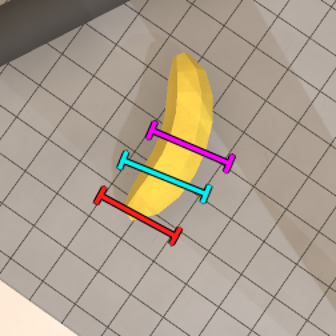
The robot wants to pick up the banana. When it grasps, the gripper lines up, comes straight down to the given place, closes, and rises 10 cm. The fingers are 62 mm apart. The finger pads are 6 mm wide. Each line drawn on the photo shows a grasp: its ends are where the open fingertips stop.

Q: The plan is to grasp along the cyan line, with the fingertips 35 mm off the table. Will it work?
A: No.
